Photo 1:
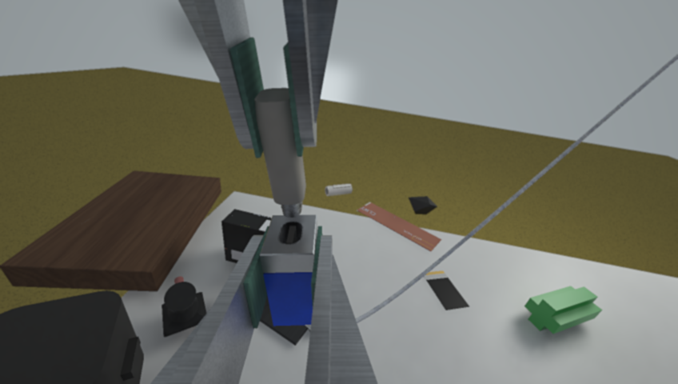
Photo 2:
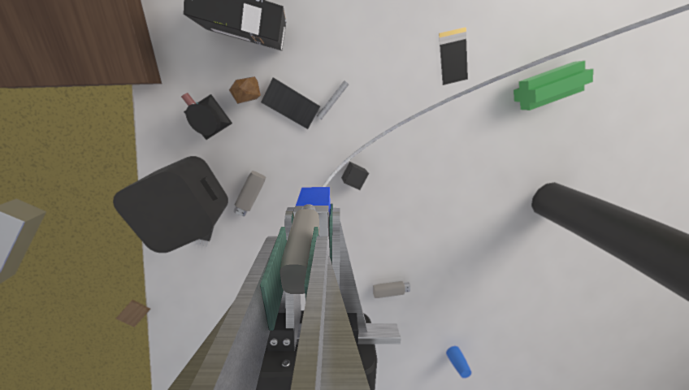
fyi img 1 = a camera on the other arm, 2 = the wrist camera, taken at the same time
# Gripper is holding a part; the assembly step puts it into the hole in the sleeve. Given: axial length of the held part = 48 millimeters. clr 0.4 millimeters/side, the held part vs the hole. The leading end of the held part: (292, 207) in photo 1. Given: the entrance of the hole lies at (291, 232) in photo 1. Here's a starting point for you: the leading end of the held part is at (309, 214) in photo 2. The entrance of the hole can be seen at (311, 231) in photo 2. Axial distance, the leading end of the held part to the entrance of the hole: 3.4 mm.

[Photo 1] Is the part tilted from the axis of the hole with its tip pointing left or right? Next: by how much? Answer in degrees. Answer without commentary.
3 deg right
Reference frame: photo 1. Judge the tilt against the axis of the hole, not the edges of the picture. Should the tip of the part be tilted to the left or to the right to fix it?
The tip should be tilted to the left.
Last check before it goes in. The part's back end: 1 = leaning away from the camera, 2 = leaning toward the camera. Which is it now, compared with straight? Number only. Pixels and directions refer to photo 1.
2
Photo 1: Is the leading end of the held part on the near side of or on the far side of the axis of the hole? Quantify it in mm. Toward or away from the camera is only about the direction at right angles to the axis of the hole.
12.3 mm to the far side
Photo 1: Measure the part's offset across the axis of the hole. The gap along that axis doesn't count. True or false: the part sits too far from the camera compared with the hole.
True
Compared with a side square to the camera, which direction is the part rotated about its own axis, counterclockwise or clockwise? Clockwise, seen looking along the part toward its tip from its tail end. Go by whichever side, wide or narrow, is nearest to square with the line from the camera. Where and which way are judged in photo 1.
clockwise
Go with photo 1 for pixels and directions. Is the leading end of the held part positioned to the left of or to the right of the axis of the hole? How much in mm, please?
1.8 mm right
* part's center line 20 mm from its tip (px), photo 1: (286, 168)
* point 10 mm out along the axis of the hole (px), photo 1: (288, 211)
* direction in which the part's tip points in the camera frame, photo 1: [0.02, 0.80, 0.59]
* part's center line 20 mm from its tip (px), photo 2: (304, 236)
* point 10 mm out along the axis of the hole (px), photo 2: (310, 241)
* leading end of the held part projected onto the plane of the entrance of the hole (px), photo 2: (309, 212)
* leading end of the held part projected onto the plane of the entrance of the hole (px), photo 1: (293, 214)
